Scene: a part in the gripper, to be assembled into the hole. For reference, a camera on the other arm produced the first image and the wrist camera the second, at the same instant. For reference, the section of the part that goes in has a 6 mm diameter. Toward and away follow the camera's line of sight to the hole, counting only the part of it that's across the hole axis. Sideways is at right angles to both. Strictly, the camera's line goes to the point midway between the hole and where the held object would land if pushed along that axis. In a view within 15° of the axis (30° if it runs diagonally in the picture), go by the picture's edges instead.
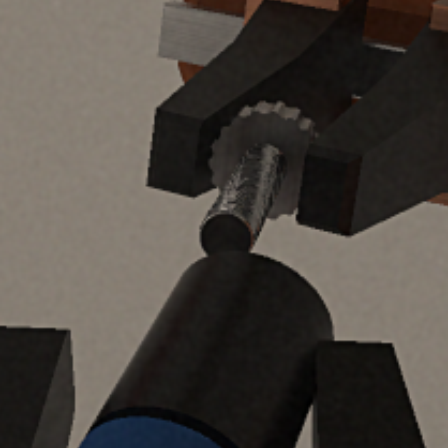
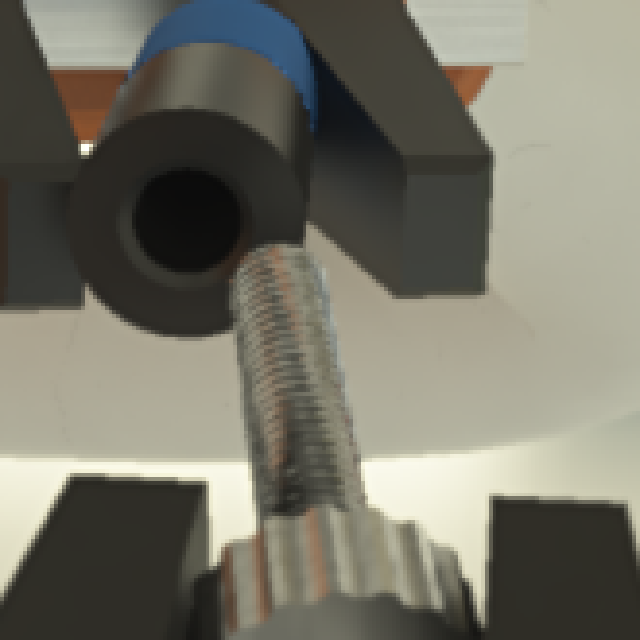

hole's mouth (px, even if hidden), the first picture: (251, 322)
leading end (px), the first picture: (225, 238)
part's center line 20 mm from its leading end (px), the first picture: (253, 186)
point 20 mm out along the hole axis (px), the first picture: (305, 211)
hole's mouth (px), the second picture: (186, 224)
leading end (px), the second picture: (277, 283)
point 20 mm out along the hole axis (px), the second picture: (158, 322)
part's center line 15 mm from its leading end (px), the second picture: (300, 437)
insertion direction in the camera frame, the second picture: [-0.01, -0.19, 0.98]
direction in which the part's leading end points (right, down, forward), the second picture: [-0.13, -0.45, 0.88]
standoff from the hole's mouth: 12.2 mm
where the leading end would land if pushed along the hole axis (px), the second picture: (285, 227)
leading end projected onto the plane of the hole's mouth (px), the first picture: (186, 307)
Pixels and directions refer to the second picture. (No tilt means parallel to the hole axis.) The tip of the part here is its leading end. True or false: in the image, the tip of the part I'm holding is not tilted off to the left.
False
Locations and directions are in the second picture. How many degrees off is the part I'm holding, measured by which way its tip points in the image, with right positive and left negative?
-10°
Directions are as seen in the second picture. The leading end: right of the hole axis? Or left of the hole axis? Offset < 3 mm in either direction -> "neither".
right
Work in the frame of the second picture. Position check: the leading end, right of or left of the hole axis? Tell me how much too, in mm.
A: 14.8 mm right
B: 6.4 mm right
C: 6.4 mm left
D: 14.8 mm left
B
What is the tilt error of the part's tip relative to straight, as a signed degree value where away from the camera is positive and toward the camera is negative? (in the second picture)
-15°
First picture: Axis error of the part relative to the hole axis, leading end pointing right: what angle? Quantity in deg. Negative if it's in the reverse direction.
1
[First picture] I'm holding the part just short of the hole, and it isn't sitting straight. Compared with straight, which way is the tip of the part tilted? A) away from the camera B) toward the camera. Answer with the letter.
B
